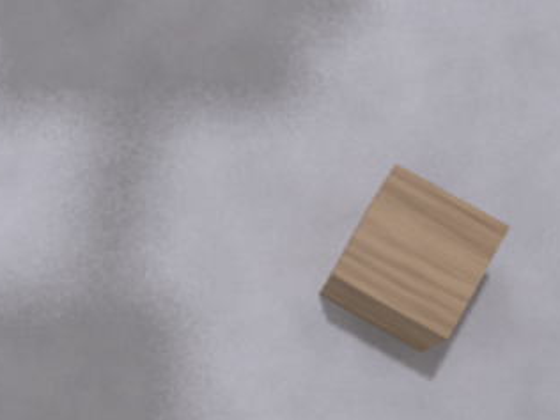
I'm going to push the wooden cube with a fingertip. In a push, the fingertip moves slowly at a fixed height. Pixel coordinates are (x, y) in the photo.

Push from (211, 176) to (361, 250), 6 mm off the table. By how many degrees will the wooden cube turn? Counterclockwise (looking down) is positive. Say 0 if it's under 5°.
0
